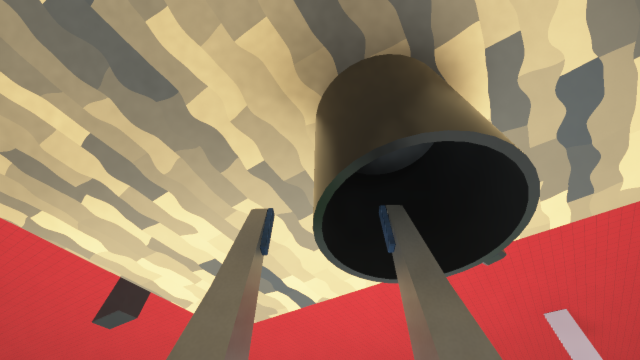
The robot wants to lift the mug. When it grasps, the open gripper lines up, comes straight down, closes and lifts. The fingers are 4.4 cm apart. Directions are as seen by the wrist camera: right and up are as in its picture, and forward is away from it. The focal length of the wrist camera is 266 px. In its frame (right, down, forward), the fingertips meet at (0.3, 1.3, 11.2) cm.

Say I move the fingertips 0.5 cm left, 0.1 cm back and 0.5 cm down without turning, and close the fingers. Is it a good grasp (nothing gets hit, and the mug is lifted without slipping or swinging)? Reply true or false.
true
